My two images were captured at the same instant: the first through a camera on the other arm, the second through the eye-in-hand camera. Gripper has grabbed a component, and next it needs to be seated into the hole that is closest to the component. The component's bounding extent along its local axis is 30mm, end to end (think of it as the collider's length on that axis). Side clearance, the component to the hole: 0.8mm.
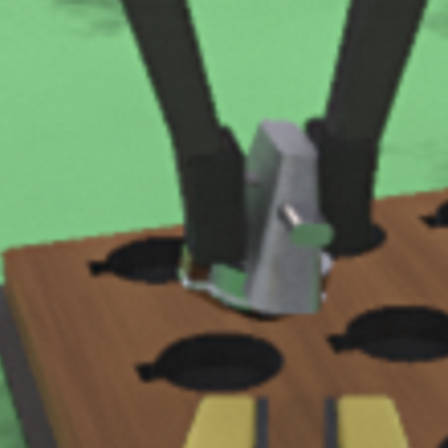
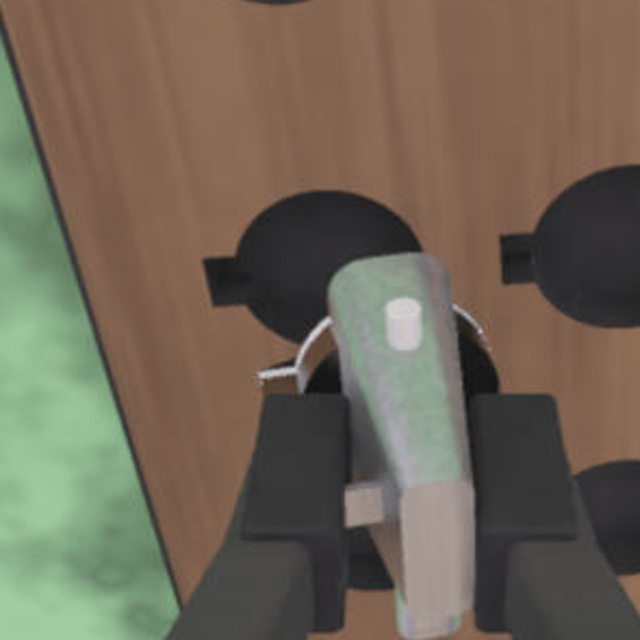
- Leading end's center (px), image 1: (259, 308)
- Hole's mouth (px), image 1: (219, 361)
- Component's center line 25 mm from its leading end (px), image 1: (283, 166)
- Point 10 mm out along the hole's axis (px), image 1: (217, 309)
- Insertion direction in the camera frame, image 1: [0.04, 0.85, 0.52]
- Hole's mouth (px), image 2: (330, 273)
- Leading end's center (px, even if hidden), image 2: (386, 348)
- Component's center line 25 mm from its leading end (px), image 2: (429, 512)
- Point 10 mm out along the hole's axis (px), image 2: (325, 324)
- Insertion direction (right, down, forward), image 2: [0.00, -0.54, 0.84]
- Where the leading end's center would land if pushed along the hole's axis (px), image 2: (387, 293)
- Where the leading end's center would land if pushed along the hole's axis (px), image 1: (260, 365)
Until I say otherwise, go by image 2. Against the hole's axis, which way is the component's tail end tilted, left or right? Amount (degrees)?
Right, 10°
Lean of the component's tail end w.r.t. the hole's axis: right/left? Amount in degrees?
Right, 10°
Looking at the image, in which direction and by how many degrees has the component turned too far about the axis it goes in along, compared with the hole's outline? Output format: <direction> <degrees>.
clockwise 3
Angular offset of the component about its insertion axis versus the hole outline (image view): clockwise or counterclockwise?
clockwise
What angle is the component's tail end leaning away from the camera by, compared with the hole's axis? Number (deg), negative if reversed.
-1
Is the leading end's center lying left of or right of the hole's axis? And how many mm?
Right, 6.8 mm
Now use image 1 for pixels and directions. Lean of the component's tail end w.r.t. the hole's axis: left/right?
Right
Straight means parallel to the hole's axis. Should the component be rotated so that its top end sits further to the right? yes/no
no
